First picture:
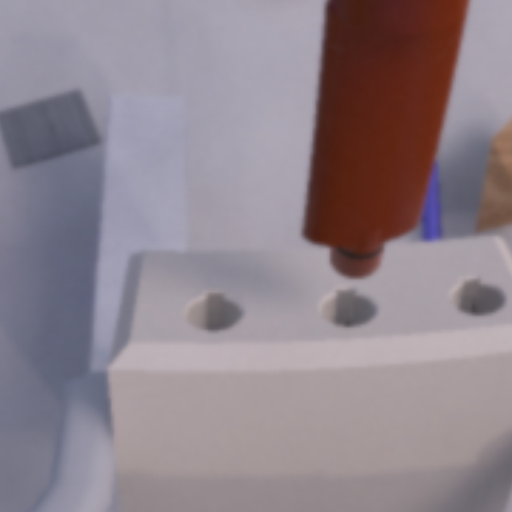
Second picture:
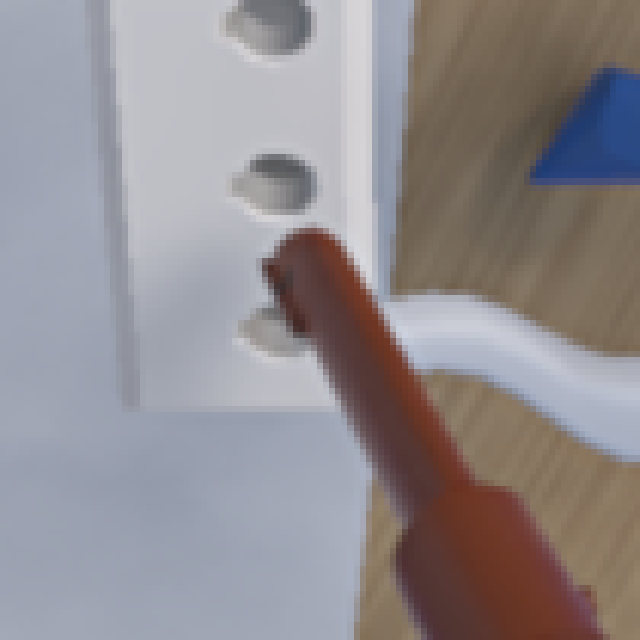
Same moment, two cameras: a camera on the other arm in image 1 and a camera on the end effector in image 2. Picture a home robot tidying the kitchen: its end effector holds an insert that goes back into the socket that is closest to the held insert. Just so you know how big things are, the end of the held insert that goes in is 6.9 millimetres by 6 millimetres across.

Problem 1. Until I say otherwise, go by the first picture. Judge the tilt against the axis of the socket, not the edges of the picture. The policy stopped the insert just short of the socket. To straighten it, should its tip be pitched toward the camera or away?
Its tip should be pitched toward the camera.

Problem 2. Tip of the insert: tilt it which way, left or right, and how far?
4° to the right

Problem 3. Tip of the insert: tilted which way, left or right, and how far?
4° to the left

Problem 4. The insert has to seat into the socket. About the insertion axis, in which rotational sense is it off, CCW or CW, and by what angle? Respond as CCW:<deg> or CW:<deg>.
CCW:7

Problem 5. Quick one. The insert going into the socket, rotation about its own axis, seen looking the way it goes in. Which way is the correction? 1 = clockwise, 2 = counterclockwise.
1

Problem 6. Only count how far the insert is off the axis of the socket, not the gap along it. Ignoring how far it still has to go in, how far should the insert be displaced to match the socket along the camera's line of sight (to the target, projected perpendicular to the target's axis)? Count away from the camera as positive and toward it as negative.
+2.7 mm
